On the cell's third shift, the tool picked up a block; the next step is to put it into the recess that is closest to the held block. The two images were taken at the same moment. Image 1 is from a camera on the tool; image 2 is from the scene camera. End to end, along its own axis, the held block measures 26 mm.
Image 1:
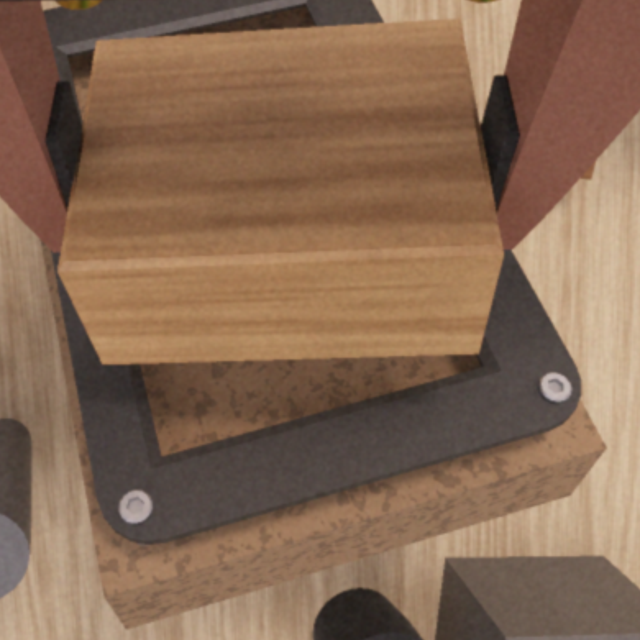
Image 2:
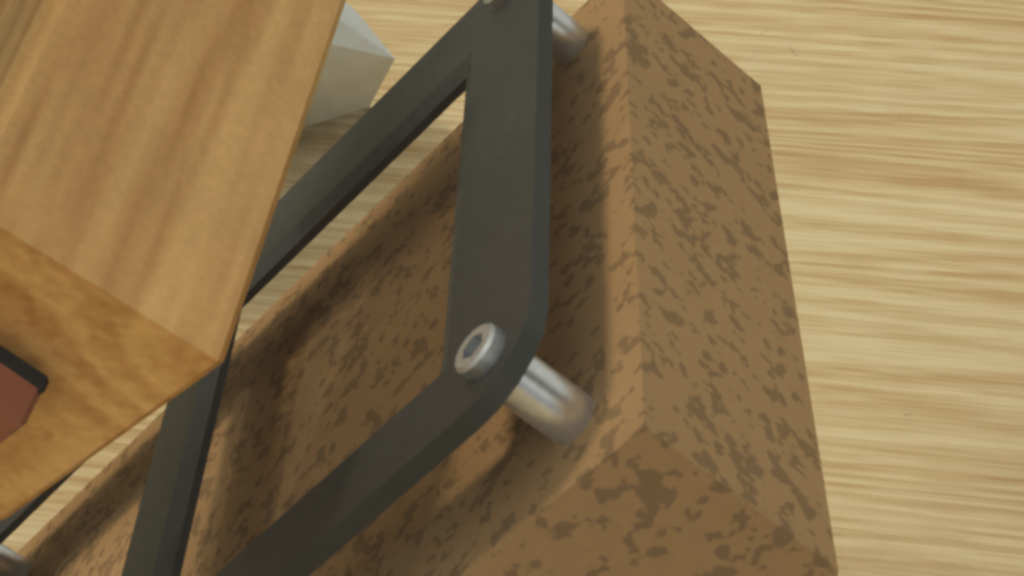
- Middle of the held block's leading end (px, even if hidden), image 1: x=286, y=244
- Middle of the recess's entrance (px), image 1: x=287, y=300
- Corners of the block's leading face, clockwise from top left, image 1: x=135, y=156, x=440, y=141, x=470, y=351, x=110, y=361
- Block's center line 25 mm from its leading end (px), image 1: x=275, y=136
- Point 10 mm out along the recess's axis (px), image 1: x=288, y=267
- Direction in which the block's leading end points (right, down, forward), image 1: [0.09, 0.57, 0.81]
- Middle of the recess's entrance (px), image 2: x=314, y=328
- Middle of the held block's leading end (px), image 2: x=185, y=238
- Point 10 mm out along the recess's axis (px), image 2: x=238, y=274
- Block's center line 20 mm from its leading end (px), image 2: x=14, y=129
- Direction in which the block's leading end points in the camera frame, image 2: [0.76, 0.52, 0.40]
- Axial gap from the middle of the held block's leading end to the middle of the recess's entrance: 17 mm
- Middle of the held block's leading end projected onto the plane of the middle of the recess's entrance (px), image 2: x=314, y=330
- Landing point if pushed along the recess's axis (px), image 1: x=286, y=300

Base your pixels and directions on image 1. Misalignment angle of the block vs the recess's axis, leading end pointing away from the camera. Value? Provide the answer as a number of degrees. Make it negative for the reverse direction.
-0.1

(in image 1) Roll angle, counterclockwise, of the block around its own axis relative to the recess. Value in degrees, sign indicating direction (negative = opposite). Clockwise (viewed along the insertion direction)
-16.6

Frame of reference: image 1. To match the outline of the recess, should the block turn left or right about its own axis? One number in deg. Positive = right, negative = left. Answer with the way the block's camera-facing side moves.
16.6

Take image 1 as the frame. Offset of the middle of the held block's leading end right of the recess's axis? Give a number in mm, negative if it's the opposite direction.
0

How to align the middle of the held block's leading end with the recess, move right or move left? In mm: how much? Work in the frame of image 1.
0 mm

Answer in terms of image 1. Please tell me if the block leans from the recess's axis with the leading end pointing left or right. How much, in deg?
Right, 3.3 degrees

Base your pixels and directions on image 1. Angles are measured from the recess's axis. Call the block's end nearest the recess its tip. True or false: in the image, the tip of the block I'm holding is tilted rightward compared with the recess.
True

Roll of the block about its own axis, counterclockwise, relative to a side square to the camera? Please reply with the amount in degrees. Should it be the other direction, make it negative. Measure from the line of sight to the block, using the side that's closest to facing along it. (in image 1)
-4.1
